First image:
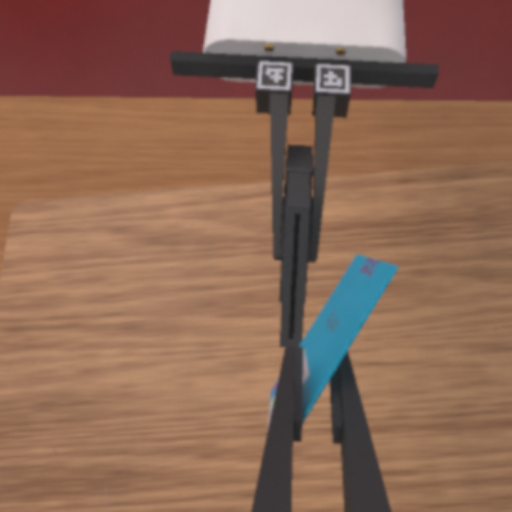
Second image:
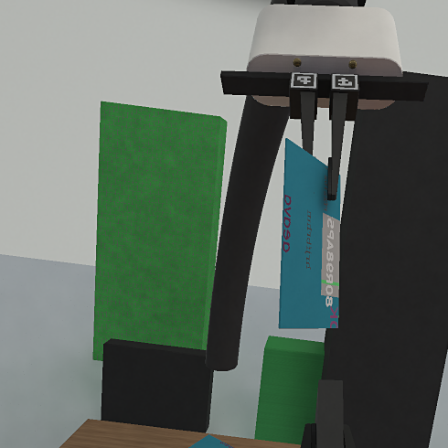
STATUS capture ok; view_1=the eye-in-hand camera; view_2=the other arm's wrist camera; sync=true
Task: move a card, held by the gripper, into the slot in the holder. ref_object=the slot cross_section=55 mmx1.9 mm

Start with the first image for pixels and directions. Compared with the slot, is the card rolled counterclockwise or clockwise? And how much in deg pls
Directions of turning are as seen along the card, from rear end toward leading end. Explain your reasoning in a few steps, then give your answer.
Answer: Across its leading end, its midline runs from [274, 387] to [355, 258]
Matched to the slot, that would run from [312, 401] to [318, 245]
So it's rolled about 31° clockwise
Answer: Clockwise, 31°
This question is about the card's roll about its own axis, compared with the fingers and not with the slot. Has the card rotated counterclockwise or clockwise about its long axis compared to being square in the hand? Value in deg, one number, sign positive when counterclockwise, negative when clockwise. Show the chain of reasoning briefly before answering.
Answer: Across its leading end, its midline runs from [274, 387] to [355, 258]
Square in the fingers, that would run from [312, 401] to [318, 245]
So it's rolled about 31° clockwise
Answer: -31
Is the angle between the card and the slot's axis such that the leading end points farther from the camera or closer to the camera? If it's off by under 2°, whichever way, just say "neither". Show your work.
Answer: If it were straight, the card would be seen about 33° from end-on
It's seen about 7° from end-on
Its rear end leans 33 - 7 = 26° closer to the camera, so its leading end points farther from the camera
Answer: Farther
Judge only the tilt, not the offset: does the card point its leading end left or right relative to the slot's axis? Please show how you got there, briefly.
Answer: Leading end at [315, 321]
50 mm back along its center line: [324, 344]
If it were straight, that would be at [318, 425]
The difference has a component of 5.6 px right
At about 3.64 px/mm, that's 5.6 / 3.64 = 1.5 mm
Its rear end leans asin(1.5 / 50) = 2° that way, so its leading end points left
Answer: Left
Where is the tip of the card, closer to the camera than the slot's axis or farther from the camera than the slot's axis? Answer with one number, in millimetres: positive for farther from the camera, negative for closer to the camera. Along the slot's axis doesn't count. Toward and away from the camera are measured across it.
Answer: -2.7
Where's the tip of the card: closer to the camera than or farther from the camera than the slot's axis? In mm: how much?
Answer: Closer, 2.7 mm
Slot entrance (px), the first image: [294, 278]
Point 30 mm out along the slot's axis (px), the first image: [292, 322]
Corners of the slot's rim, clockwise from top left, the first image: [295, 215], [300, 215], [293, 339], [288, 339]
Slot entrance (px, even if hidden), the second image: [327, 402]
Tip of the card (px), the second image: [311, 328]
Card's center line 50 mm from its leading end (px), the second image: [314, 227]
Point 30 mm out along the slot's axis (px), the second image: [327, 338]
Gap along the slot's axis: 33.8 mm
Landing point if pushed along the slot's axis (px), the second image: [309, 399]
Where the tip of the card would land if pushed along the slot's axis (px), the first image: [314, 272]
